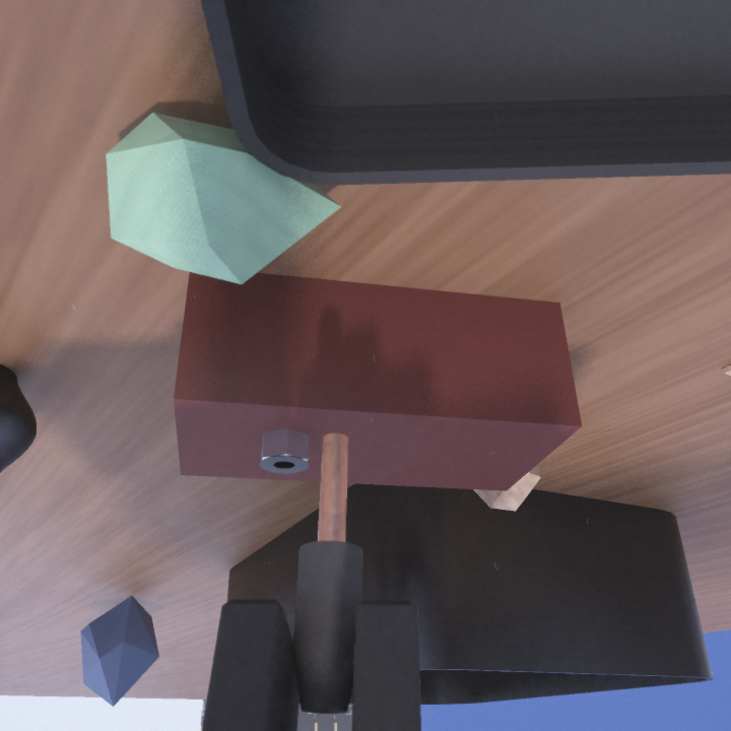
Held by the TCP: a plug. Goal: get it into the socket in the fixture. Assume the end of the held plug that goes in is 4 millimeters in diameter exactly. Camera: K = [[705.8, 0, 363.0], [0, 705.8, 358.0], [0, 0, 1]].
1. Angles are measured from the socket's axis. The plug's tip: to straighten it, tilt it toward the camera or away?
Toward, by 3°.

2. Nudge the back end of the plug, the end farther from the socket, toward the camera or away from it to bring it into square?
Away from it

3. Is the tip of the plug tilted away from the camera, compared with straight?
Yes

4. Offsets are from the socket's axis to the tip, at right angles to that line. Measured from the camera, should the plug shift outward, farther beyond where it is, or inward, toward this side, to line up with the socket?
Outward

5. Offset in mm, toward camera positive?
34.7 mm

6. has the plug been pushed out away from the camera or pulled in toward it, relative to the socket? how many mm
pulled in toward the camera, 34.7 mm

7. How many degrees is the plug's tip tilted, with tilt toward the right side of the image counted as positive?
2°

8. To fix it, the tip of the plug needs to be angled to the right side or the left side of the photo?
It needs to be angled to the left side.

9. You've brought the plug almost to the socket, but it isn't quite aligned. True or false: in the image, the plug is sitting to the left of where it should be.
False

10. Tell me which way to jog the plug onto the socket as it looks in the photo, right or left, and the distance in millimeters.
Left, 8.9 millimeters
